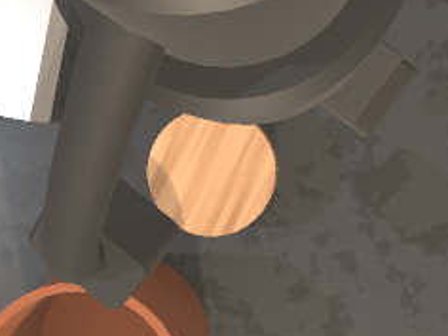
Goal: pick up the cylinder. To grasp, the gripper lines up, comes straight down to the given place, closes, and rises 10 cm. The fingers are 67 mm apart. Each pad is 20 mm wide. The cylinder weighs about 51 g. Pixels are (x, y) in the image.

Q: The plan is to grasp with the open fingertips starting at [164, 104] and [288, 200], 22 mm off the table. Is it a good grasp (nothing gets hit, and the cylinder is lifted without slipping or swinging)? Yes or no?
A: Yes
